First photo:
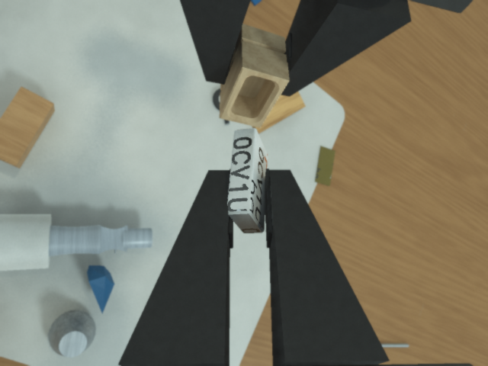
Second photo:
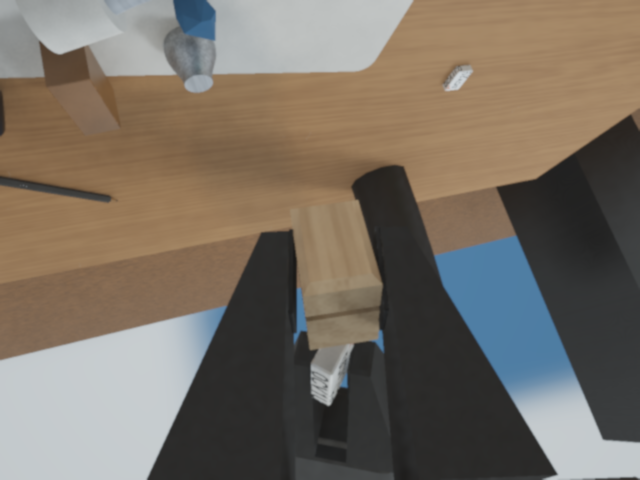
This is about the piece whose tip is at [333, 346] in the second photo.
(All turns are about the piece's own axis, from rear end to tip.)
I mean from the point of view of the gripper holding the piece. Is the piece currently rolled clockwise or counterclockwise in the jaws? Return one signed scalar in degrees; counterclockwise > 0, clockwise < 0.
17
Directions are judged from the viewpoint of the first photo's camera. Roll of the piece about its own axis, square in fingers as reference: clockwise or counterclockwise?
counterclockwise
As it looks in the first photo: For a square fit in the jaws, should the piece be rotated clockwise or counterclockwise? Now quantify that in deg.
clockwise, 17°
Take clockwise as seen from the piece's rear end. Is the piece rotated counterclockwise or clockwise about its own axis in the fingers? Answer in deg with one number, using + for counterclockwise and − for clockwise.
17
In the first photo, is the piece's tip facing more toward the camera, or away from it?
away
